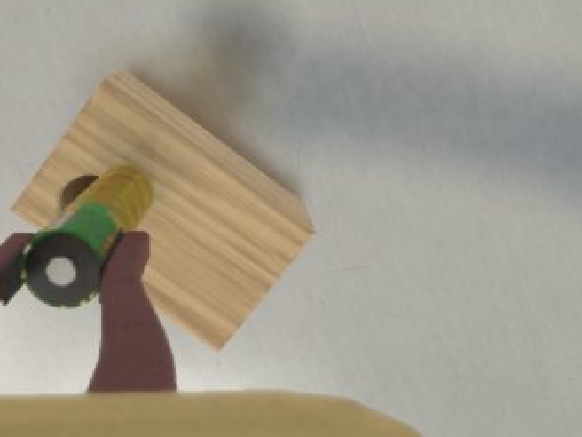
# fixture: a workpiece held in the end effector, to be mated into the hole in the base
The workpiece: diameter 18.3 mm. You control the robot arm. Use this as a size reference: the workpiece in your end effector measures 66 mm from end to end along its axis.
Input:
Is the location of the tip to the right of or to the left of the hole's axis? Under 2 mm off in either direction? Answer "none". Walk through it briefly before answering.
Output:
Tip at [125, 193], hole at [90, 206]
Gap along the axis ≈ 0.4 mm
Pushed straight in, it lands at [125, 192]
Its miss has a component of 35.4 px to the right
Scale that way ≈ 3.17 px/mm
Offset = 35.4 / 3.17 = 11.2 mm
Answer: right

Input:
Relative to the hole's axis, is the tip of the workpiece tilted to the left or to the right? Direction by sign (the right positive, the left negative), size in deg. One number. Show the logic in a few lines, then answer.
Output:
Tip at [125, 193]
50 mm back along its center line: [81, 246]
If it were straight, that would be at [88, 246]
The difference has a component of 7.2 px to the left
At about 4.22 px/mm, that's 7.2 / 4.22 = 1.7 mm
Its tail end leans asin(1.7 / 50) = 2° that way, so its tip points to the right
Answer: 2

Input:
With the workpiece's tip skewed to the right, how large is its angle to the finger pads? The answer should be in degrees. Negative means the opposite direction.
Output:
2

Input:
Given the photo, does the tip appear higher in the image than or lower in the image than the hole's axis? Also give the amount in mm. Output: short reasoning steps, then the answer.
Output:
Tip at [125, 193], hole at [90, 206]
Gap along the axis ≈ 0.4 mm
Pushed straight in, it lands at [125, 192]
Its miss has a component of 13.5 px toward the top of the picture
Scale that way ≈ 3.05 px/mm
Offset = 13.5 / 3.05 = 4.4 mm
Answer: 4.4 mm higher

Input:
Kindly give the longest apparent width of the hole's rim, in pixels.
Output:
64

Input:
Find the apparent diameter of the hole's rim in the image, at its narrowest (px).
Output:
60

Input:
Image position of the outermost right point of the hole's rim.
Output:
[122, 206]

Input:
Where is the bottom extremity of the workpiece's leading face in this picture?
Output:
[126, 220]

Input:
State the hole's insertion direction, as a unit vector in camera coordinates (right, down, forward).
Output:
[-0.02, -0.20, 0.98]

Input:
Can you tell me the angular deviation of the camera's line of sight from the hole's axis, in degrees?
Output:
20

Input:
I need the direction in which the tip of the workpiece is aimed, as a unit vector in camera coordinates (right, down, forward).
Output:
[0.01, -0.20, 0.98]

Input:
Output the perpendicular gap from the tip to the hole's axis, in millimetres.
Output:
12.0
